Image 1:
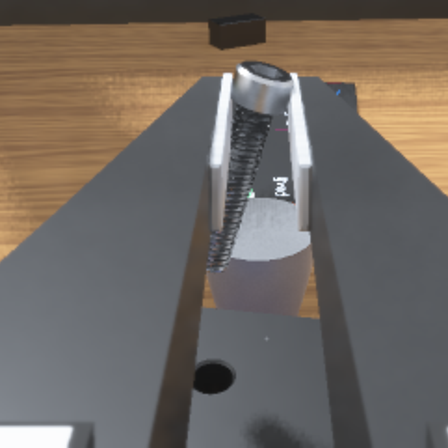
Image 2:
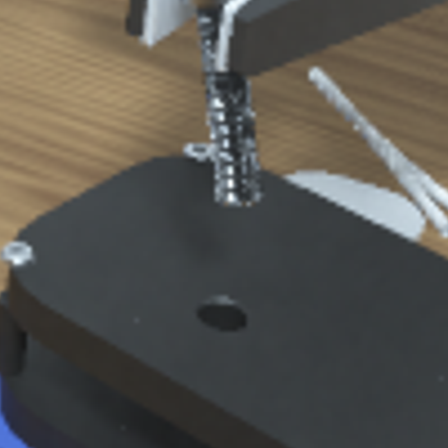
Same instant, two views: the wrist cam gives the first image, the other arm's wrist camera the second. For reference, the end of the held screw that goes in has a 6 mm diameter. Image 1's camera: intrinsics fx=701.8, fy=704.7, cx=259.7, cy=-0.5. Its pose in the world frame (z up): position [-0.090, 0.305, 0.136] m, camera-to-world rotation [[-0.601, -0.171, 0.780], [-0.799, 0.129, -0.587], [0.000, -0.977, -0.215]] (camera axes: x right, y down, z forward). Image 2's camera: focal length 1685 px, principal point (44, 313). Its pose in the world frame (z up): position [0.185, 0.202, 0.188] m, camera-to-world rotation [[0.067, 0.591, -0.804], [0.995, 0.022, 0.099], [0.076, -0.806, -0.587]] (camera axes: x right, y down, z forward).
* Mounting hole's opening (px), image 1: (212, 376)
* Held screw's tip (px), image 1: (210, 262)
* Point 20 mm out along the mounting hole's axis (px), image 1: (210, 267)
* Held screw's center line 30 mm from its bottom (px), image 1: (260, 91)
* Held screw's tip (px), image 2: (240, 198)
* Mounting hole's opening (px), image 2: (223, 314)
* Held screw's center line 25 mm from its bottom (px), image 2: (220, 20)
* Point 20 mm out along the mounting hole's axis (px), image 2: (244, 194)
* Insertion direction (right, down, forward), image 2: [-0.08, 0.81, 0.59]
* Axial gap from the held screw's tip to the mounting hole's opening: 20.1 mm
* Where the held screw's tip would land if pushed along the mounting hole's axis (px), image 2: (219, 319)
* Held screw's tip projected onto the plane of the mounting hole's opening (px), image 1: (212, 370)
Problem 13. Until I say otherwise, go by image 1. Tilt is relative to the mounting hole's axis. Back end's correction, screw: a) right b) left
b
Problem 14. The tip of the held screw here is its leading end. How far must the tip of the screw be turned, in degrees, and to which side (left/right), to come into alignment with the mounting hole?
15.7 degrees, right
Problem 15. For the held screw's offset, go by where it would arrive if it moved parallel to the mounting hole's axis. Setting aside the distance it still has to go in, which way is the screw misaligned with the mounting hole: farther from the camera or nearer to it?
Farther
